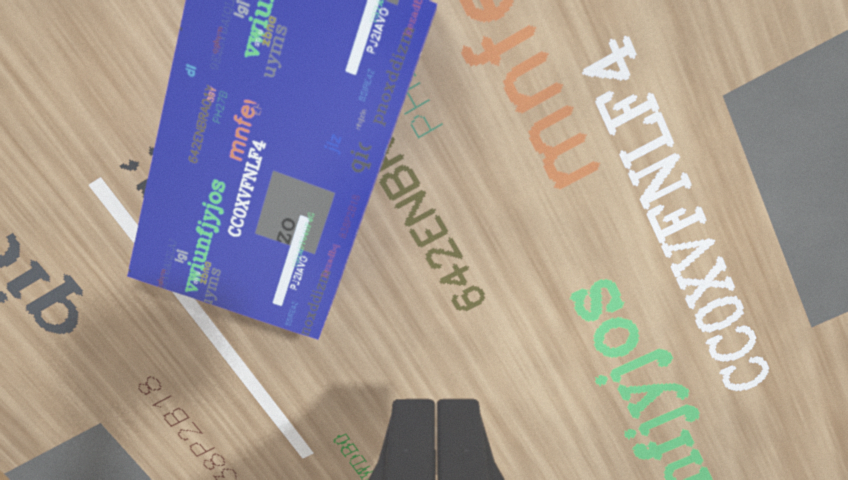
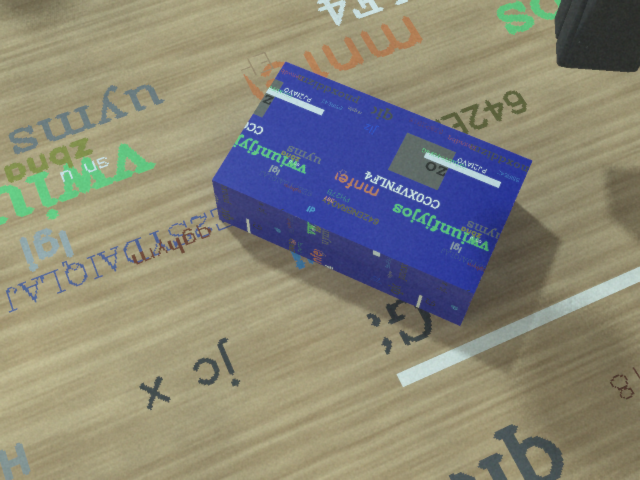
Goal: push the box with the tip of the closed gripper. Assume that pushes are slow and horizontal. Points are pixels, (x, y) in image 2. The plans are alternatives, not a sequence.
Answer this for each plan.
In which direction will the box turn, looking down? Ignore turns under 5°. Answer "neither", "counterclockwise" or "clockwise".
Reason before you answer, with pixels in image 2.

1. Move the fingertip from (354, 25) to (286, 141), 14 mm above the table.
Center of mass: (370, 190)
Looking along the push, its line passes 34 mm right of the center of mass.
Pushing on the right turns it counterclockwise.
Answer: counterclockwise

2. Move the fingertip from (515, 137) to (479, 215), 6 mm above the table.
Center of mass: (370, 190)
Looking along the push, its line passes 36 mm left of the center of mass.
Pushing on the left turns it clockwise.
Answer: clockwise

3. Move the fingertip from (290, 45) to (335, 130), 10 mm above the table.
Center of mass: (370, 190)
The line of the push goes through the center of mass.
The fingertip meets that side 50° from head-on, so it slides along it, and the force ends up right of the center of mass.
That turns it counterclockwise.
Answer: counterclockwise

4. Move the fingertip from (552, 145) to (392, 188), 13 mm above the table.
Center of mass: (370, 190)
Looking along the push, its line passes 1 mm left of the center of mass.
The fingertip meets that side 47° from head-on, so it slides along it, and the force ends up left of the center of mass.
That turns it clockwise.
Answer: clockwise

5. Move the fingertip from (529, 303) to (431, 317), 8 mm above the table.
Center of mass: (370, 190)
Looking along the push, its line passes 45 mm left of the center of mass.
Pushing on the left turns it clockwise.
Answer: clockwise
